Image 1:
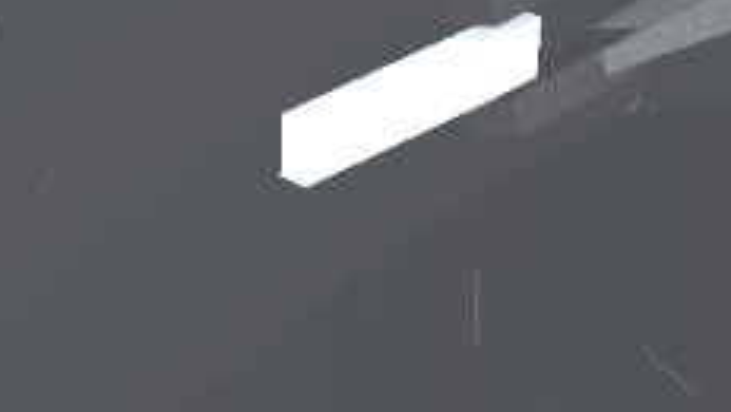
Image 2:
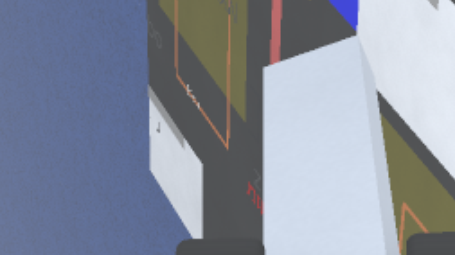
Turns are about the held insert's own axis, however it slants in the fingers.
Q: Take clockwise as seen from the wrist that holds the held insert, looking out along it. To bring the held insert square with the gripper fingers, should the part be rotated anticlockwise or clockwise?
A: clockwise
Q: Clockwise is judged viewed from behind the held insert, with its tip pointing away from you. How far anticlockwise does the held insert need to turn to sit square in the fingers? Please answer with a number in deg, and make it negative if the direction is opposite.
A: -18
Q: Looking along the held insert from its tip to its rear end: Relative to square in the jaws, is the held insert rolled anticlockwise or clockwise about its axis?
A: clockwise
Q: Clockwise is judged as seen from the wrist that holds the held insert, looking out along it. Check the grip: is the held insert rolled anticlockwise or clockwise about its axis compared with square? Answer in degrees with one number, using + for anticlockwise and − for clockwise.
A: 18
